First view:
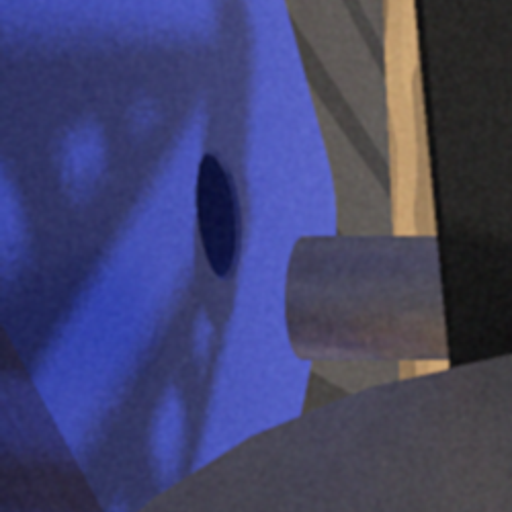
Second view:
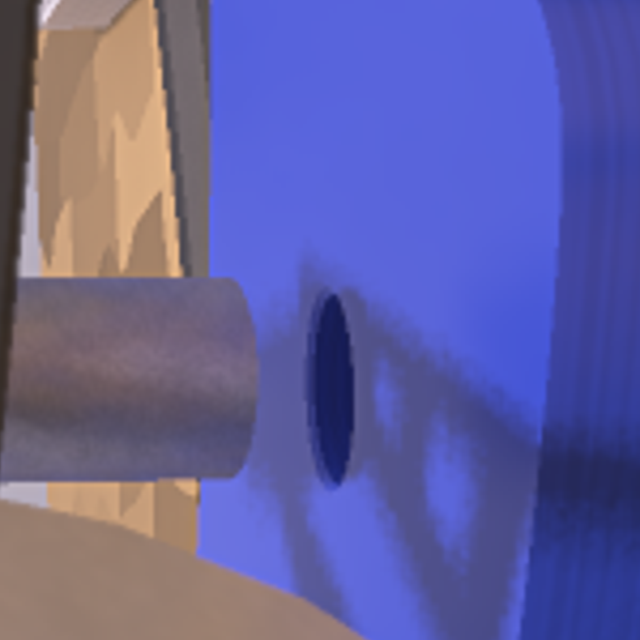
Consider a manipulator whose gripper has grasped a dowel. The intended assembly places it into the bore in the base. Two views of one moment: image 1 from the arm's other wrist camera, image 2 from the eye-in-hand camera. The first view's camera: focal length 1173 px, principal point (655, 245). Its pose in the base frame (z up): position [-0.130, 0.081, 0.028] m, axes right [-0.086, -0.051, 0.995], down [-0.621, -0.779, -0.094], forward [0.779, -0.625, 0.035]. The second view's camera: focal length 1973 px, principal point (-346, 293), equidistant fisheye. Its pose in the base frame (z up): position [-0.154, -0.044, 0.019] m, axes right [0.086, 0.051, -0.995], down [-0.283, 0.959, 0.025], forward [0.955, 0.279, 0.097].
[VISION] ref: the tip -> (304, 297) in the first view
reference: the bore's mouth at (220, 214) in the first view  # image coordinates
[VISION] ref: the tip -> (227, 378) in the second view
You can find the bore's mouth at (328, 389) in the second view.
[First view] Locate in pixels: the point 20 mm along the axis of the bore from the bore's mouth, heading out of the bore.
(397, 198)
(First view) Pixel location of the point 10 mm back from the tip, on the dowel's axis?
(396, 297)
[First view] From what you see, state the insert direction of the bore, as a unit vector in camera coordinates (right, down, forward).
[-0.99, 0.09, -0.04]
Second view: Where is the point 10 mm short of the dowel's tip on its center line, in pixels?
(83, 379)
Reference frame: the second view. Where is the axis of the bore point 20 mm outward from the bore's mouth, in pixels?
(60, 397)
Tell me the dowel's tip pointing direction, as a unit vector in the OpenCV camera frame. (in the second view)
[1.00, 0.00, 0.00]
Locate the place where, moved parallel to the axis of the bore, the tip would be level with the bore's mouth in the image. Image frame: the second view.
(368, 373)
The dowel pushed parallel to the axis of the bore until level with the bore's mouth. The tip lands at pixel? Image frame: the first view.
(213, 306)
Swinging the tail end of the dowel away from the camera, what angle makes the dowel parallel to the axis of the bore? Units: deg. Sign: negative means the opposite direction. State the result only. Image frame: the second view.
6
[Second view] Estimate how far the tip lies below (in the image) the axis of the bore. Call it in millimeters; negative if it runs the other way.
-1.0
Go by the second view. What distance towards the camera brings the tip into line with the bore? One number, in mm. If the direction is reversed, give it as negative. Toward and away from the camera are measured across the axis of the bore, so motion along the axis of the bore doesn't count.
-11.3
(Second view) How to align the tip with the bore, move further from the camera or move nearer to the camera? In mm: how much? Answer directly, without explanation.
Further, 11.3 mm
